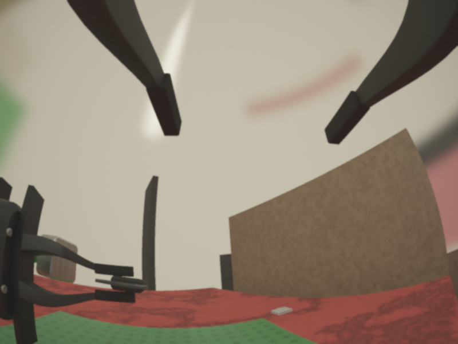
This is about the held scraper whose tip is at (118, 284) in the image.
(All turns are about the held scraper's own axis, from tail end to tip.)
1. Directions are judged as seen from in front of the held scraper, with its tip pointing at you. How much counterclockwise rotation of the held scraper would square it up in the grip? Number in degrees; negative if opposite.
4

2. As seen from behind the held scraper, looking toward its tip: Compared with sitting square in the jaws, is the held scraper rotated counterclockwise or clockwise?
counterclockwise
